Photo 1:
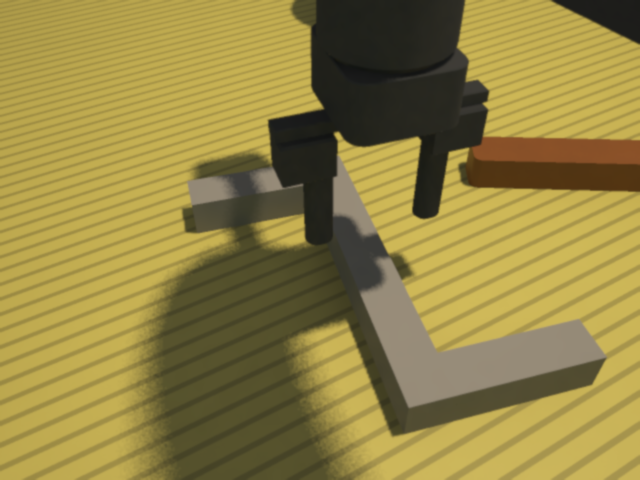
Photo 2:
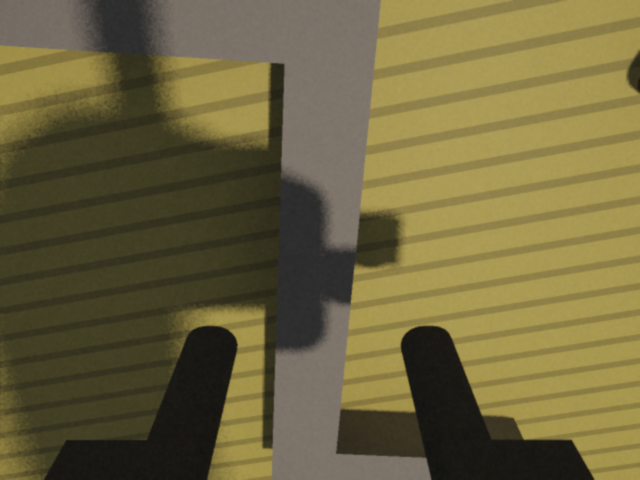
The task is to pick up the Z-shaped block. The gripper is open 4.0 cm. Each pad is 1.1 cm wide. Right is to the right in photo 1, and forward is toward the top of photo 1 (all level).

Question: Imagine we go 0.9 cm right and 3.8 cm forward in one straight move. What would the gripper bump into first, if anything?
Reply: Nothing
